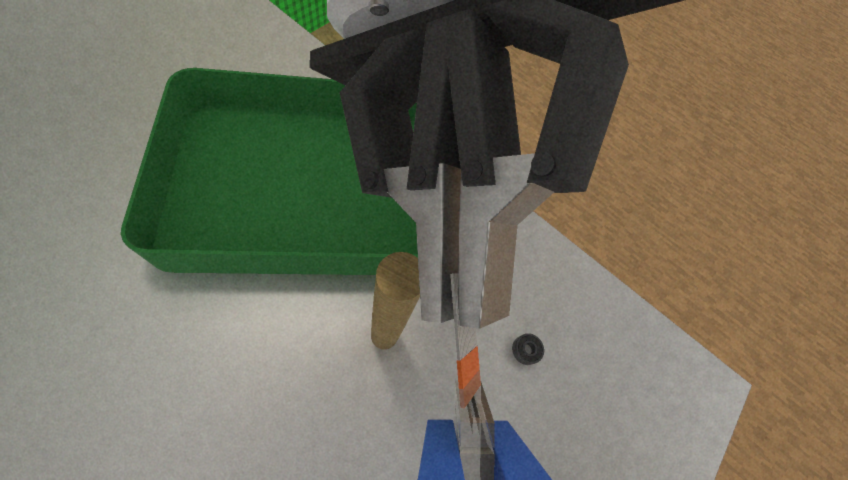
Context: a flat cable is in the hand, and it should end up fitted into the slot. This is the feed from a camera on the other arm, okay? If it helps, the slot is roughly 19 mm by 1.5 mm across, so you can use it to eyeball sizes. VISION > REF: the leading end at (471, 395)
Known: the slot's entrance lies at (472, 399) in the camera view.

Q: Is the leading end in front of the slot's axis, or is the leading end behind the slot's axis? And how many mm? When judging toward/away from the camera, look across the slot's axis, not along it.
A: behind, 0.1 mm
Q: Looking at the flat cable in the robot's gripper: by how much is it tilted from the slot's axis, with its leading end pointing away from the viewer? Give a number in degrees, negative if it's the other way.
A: -5
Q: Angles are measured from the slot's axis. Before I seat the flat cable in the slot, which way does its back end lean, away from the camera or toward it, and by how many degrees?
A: Away from the camera, by 5 degrees.
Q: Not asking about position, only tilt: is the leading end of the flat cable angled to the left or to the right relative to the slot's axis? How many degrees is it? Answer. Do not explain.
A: right, 6°
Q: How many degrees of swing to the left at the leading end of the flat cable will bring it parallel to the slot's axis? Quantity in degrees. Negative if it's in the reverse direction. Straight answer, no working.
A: 6
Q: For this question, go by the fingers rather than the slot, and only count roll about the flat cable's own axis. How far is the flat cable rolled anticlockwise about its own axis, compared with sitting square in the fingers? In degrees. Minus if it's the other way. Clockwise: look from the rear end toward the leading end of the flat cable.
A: 13
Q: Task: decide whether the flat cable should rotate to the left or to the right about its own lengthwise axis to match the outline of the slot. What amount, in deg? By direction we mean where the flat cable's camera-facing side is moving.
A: right, 17°
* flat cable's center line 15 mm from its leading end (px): (466, 331)
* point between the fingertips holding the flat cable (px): (466, 317)
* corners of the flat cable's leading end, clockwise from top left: (477, 384), (481, 385), (464, 408), (460, 408)
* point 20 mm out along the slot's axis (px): (473, 314)
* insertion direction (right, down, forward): [-0.01, 1.00, -0.02]
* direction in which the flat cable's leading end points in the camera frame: [0.07, 0.99, -0.12]
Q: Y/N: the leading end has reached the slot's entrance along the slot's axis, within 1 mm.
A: yes
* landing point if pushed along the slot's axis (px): (471, 399)
